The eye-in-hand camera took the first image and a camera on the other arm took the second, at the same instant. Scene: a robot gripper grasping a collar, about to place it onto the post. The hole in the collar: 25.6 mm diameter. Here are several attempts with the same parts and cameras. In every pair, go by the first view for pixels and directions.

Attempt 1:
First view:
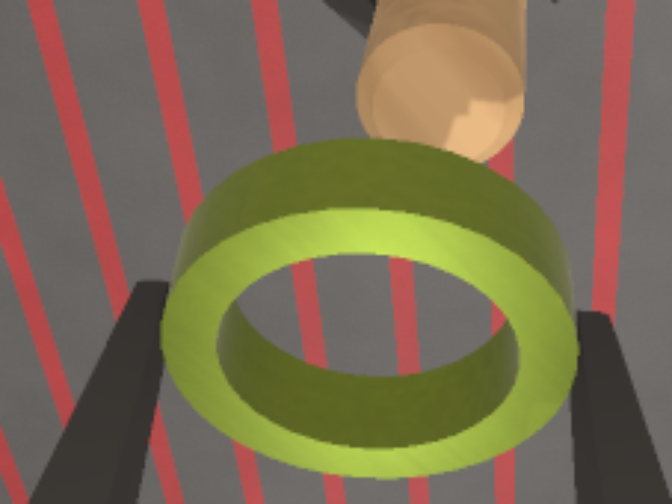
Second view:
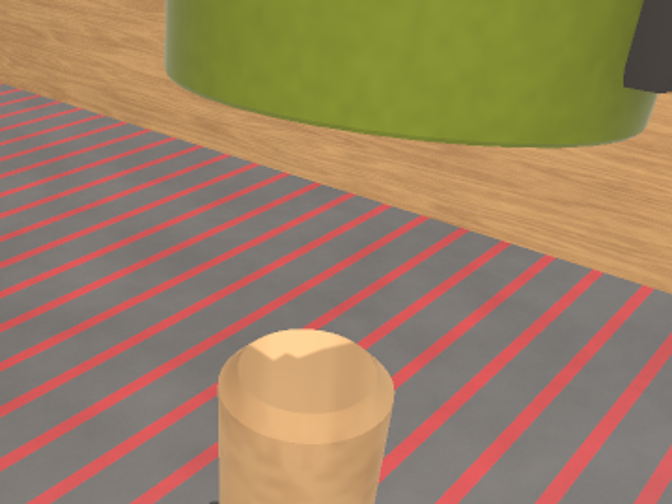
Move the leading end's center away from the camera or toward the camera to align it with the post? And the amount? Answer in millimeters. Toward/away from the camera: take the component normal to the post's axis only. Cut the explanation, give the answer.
toward, 3 mm
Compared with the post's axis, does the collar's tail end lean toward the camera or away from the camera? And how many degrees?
away, 8 degrees
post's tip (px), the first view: (438, 109)

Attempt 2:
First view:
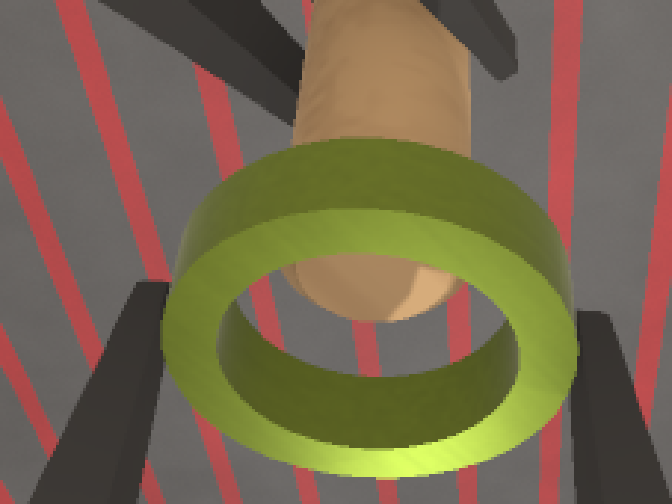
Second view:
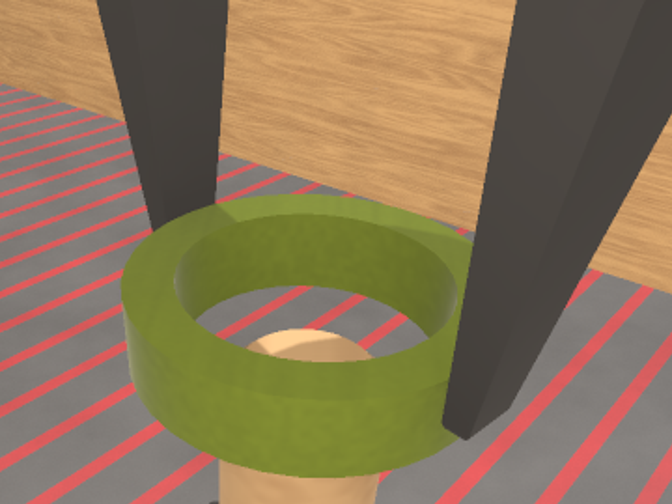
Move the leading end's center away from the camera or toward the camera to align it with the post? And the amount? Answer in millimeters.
0 mm
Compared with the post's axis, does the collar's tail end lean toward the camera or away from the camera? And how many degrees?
0 degrees
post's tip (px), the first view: (372, 271)

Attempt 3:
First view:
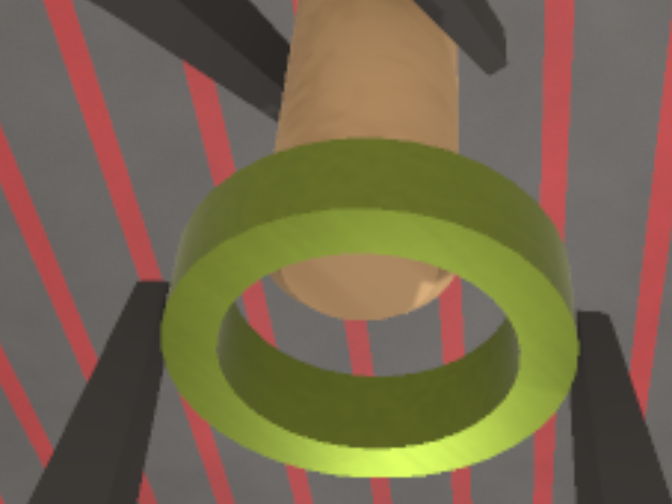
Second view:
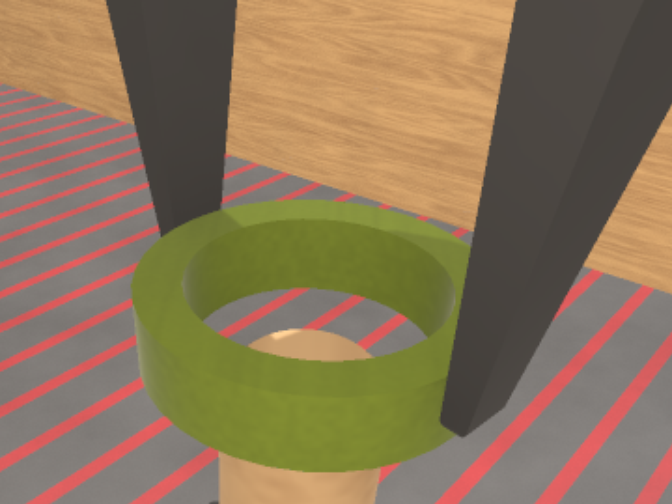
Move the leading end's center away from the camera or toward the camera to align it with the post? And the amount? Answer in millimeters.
toward, 2 mm
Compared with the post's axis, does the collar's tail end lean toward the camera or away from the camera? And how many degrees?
0 degrees
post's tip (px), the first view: (358, 268)

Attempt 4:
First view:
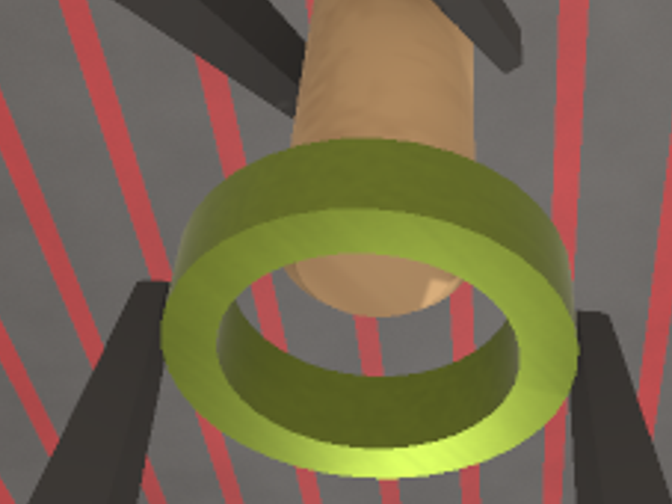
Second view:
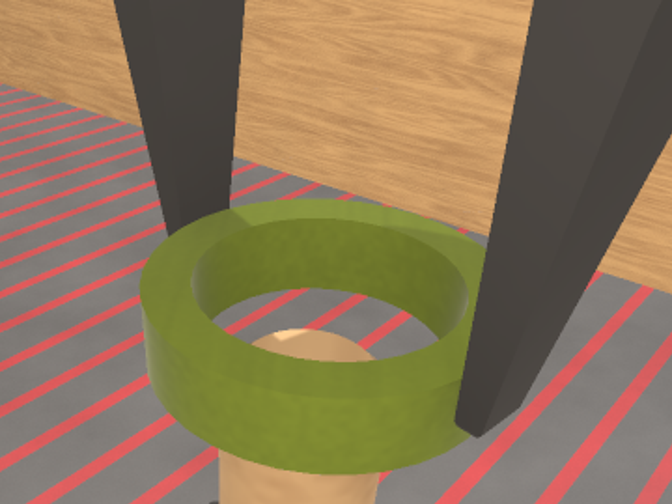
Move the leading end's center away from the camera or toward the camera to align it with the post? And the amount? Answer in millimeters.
toward, 2 mm
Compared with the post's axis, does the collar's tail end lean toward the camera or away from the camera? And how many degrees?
0 degrees
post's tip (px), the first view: (373, 264)

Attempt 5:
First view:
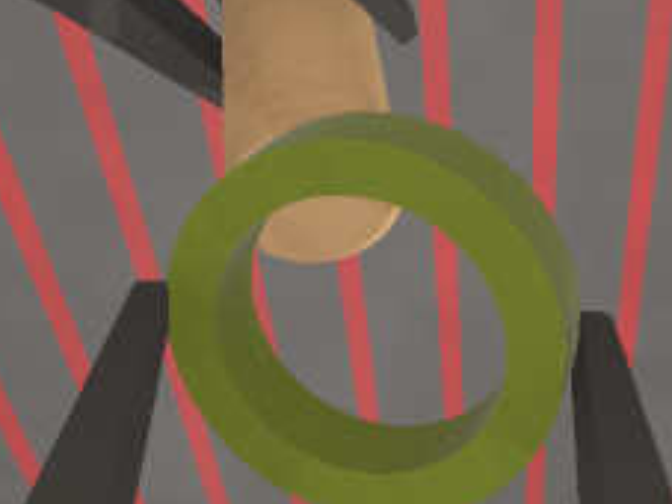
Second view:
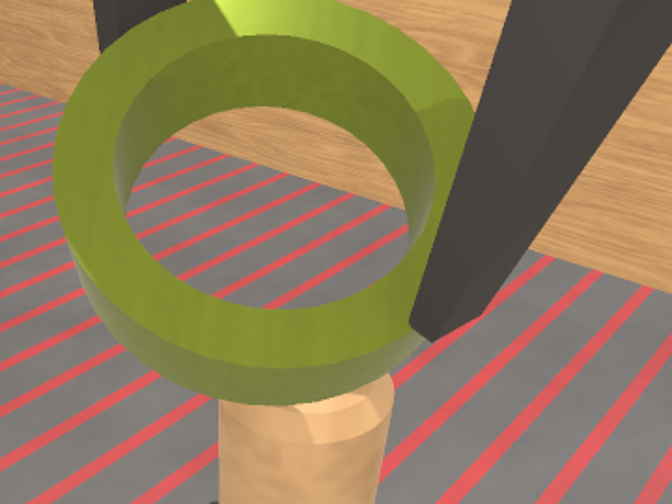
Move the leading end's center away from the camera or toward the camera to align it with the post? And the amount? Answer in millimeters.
away, 1 mm
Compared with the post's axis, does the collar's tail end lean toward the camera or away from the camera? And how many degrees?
toward, 23 degrees
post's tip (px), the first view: (316, 210)

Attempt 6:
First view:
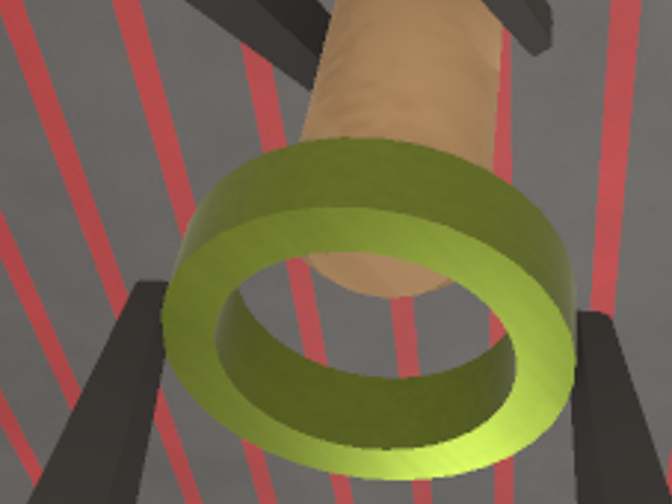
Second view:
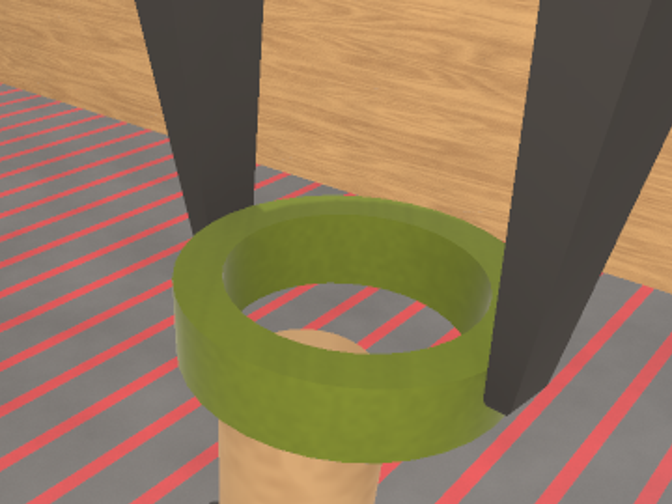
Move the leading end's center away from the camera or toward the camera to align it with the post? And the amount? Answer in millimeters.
toward, 5 mm
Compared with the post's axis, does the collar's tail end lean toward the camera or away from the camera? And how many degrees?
0 degrees
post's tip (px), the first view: (381, 242)
